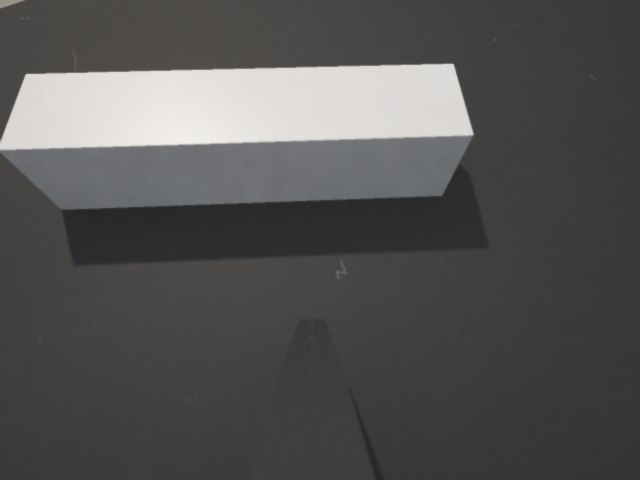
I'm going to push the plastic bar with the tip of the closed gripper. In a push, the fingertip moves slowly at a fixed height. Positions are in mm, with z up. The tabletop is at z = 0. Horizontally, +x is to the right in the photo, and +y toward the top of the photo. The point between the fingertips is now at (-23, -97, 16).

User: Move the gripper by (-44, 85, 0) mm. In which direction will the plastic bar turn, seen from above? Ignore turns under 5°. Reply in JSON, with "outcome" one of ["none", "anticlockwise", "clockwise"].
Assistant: {"outcome": "clockwise"}
